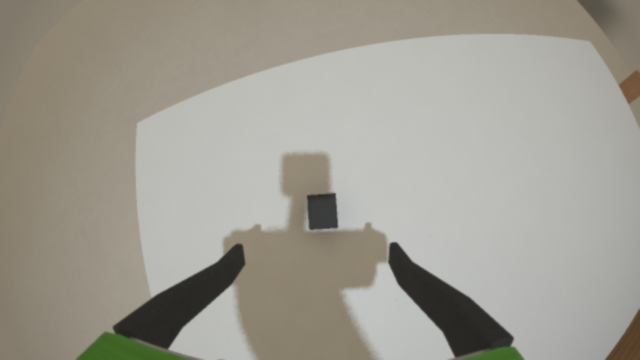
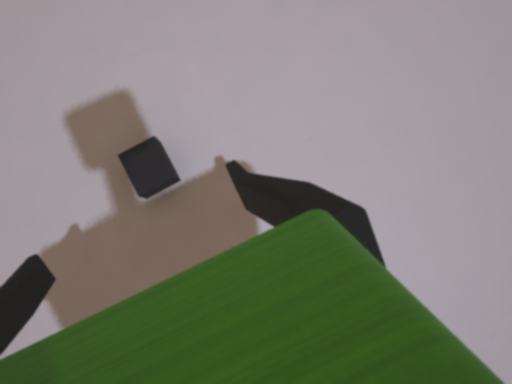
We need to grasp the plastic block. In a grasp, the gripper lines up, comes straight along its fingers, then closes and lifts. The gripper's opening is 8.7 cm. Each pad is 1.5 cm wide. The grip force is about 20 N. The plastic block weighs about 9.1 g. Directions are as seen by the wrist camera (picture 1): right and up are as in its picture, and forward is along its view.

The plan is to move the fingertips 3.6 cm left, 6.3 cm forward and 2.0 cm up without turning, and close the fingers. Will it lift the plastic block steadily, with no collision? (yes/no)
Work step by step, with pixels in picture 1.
Open fingertips: (225, 209) and (326, 208)
Their height above the table: 1.2 cm
Way in: a finger hits the plastic block at (331, 219).
Answer: no

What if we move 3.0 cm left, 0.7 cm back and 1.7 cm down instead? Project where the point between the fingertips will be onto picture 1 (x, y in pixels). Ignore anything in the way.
(264, 285)

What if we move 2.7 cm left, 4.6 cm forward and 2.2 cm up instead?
(281, 210)

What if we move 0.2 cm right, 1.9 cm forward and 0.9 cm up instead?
(319, 234)

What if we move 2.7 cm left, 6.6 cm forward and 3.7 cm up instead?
(284, 189)

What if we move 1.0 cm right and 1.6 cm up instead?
(332, 229)

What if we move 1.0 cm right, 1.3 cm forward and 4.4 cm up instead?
(331, 180)

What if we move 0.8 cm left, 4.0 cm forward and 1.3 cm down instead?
(304, 256)

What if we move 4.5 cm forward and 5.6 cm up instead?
(316, 164)
